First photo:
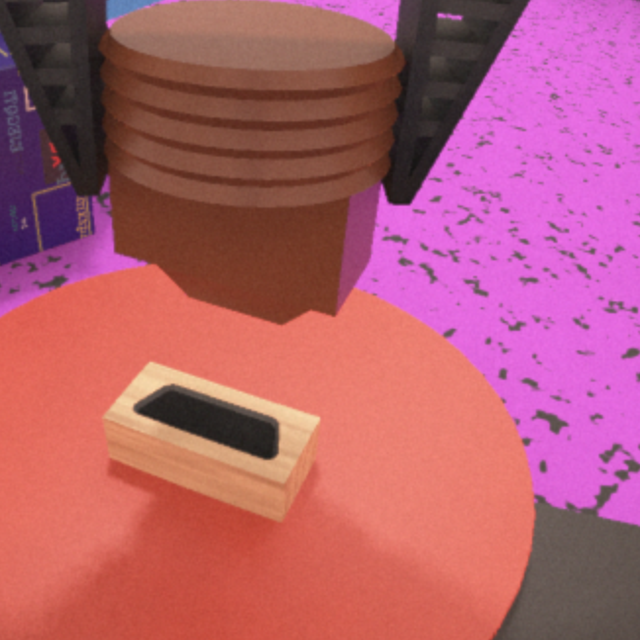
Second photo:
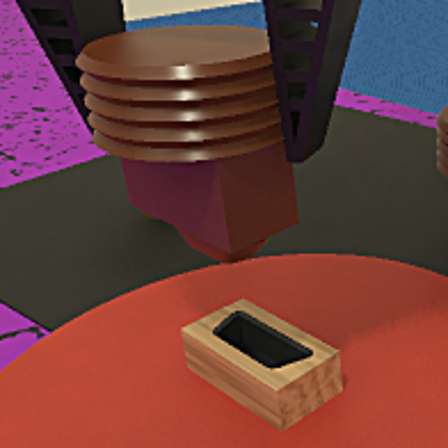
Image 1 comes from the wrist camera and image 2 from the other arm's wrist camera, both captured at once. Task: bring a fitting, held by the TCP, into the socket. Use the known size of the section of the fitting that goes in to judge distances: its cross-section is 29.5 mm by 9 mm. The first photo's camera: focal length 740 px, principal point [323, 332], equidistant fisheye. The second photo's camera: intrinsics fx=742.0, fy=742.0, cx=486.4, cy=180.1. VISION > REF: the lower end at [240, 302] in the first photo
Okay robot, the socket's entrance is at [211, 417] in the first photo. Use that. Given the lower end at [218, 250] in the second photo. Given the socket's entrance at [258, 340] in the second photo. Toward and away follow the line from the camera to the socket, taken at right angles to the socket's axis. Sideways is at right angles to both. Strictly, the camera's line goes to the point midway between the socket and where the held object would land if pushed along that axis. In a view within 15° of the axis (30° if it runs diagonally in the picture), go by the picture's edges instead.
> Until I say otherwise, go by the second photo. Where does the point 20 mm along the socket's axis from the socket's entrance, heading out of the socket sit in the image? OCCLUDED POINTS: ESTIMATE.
[248, 271]
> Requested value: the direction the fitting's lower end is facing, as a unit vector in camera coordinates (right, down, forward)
[0.00, 0.92, 0.39]
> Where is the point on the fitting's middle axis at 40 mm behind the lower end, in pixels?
[192, 88]
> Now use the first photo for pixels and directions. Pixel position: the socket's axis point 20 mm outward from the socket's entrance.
[209, 340]
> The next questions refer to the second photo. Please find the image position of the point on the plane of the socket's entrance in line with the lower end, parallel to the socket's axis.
[232, 343]
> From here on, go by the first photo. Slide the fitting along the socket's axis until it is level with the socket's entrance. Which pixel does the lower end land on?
[239, 408]
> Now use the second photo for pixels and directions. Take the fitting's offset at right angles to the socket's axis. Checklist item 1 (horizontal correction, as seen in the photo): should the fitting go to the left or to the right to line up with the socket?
Right
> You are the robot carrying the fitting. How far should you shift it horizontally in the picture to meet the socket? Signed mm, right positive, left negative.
+6.2 mm
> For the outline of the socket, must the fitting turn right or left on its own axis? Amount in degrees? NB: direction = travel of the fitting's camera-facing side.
0 deg
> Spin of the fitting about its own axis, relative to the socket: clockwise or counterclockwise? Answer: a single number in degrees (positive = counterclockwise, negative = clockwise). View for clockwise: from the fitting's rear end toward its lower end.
0
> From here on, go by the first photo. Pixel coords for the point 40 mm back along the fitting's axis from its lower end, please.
[248, 90]
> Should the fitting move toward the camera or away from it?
toward
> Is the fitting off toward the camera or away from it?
away
